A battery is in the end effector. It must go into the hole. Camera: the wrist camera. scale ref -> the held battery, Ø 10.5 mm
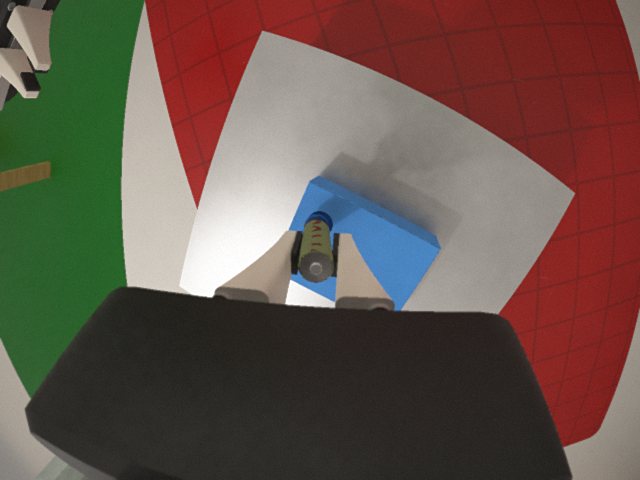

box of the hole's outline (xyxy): [307, 211, 332, 236]
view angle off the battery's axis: 16°
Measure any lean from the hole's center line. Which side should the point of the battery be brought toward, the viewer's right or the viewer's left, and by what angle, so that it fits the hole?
The viewer's right, 13°
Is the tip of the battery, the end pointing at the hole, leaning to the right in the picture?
No
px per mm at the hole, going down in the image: 2.2
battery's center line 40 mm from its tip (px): (316, 262)
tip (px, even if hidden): (316, 225)
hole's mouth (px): (319, 223)
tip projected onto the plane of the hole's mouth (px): (319, 222)
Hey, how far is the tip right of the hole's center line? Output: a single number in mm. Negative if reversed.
-0.3
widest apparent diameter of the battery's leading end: 24 px
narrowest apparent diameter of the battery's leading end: 22 px
